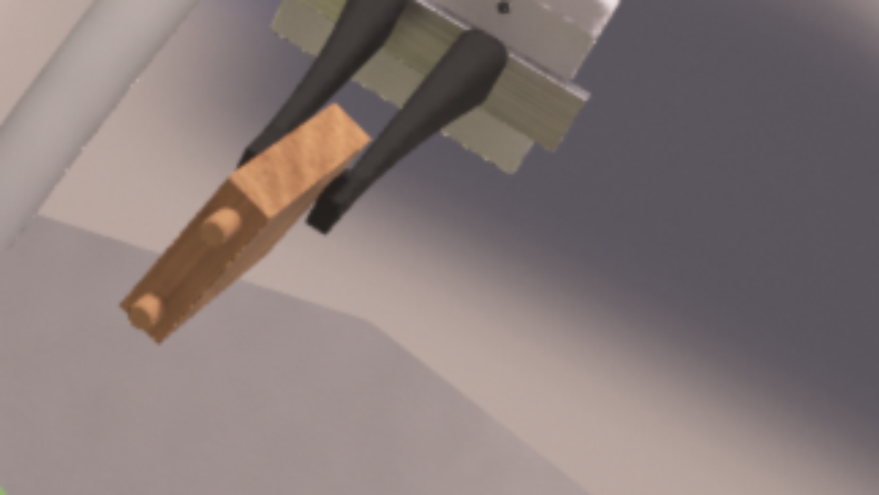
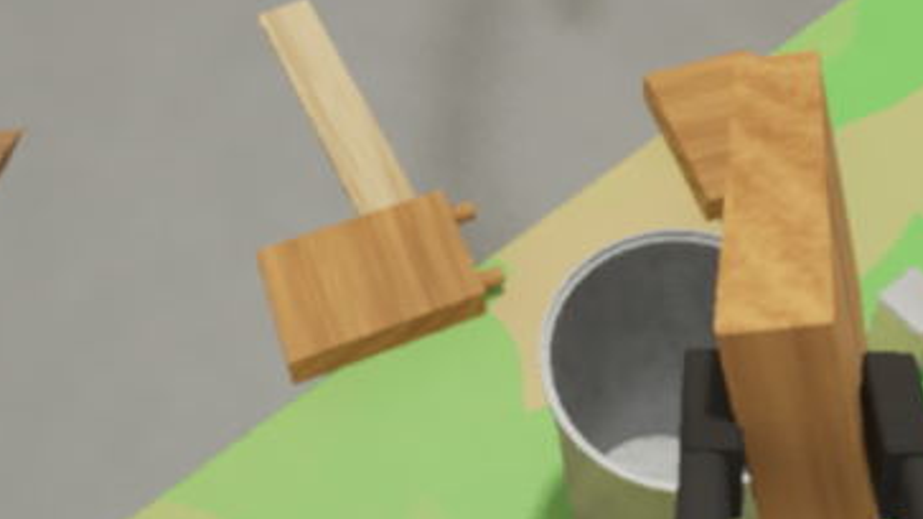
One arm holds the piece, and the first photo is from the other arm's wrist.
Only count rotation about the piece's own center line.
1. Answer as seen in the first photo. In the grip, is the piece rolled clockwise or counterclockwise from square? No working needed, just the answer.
clockwise
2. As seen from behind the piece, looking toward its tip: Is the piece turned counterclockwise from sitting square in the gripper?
yes
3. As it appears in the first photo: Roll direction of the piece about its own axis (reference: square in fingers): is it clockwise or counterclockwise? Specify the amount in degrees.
clockwise, 12°
